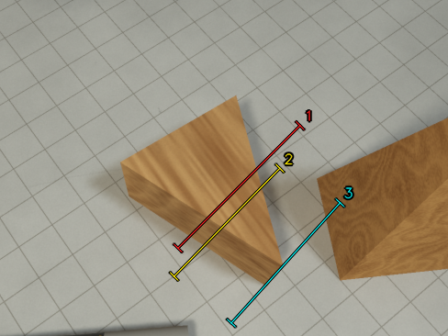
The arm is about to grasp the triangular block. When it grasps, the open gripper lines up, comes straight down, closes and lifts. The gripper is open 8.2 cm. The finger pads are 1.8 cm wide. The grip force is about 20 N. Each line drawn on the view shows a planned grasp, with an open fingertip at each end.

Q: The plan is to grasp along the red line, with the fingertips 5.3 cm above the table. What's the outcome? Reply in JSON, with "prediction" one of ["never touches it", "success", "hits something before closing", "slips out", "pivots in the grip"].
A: {"prediction": "never touches it"}
